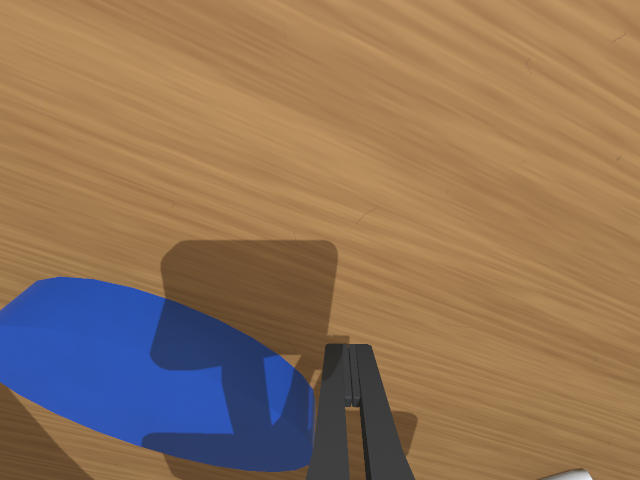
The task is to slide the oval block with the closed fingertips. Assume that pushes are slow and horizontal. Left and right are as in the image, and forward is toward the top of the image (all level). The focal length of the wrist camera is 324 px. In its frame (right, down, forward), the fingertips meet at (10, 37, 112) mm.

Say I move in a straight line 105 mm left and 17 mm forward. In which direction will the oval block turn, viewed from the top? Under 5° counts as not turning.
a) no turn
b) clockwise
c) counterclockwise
a

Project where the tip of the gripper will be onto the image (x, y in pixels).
(24, 308)

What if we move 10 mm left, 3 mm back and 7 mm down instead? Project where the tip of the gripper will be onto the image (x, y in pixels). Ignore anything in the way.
(318, 338)

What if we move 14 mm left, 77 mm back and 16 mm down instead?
(311, 427)

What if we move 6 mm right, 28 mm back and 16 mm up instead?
(364, 439)

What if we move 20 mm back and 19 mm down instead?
(342, 344)
